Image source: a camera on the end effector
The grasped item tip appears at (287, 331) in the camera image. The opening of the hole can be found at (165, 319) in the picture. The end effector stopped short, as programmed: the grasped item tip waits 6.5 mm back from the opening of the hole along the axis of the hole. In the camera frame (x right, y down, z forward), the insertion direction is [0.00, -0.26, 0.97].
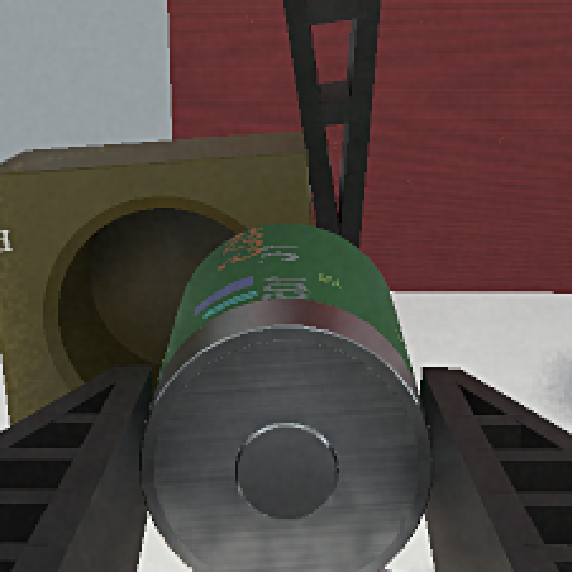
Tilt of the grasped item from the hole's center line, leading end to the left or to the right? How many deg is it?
Left, 1°
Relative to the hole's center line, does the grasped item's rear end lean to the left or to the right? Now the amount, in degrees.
Right, 1°
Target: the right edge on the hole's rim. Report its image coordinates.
(275, 319)
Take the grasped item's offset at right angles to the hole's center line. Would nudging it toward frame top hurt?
No
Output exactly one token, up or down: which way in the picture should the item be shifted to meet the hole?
up
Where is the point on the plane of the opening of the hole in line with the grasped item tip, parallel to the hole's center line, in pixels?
(287, 323)
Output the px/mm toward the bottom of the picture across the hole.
6.4
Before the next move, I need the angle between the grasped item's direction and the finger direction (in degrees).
0°
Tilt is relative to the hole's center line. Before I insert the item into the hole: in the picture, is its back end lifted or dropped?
Dropped
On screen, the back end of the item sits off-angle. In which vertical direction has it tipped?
Down
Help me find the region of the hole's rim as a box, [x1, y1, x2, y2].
[55, 209, 275, 424]
